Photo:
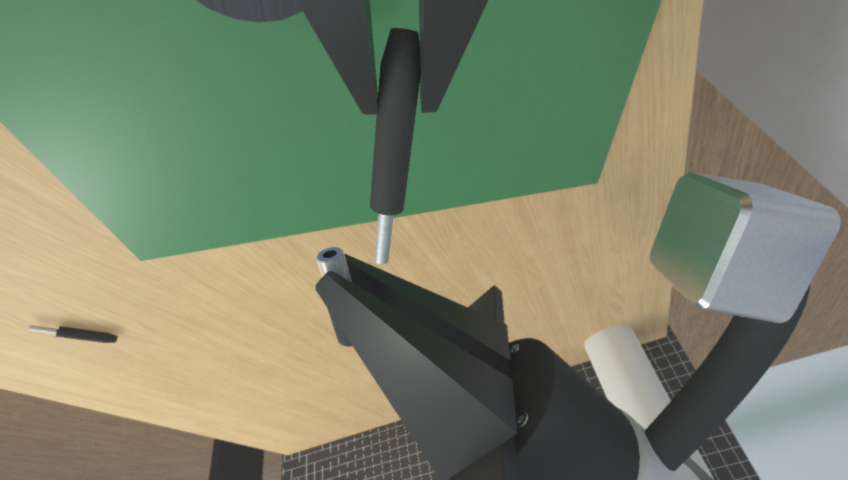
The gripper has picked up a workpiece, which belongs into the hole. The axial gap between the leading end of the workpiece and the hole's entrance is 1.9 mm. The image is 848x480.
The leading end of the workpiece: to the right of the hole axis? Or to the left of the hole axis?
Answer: right

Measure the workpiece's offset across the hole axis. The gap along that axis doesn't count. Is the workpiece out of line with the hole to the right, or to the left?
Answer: right

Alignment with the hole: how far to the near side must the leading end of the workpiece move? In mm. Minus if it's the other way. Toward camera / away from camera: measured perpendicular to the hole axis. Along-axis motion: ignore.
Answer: -14.5

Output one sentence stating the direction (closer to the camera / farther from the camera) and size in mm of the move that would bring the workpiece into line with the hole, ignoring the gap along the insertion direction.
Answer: Move it 14.5 mm farther from the camera.

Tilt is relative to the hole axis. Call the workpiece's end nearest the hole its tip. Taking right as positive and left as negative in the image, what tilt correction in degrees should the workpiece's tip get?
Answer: 14°

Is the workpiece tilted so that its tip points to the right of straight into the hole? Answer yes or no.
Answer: no

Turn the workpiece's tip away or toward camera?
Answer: toward

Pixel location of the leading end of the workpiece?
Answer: (381, 261)

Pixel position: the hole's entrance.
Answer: (329, 254)

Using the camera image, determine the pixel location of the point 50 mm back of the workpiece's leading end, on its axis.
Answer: (399, 79)

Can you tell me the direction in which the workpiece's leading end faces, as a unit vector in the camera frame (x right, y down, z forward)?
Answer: [-0.14, 0.82, 0.55]

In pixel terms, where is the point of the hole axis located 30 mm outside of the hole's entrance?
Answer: (302, 162)

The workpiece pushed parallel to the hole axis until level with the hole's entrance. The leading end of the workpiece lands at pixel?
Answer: (382, 267)

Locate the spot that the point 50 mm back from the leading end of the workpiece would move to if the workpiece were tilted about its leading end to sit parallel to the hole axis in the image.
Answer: (340, 77)
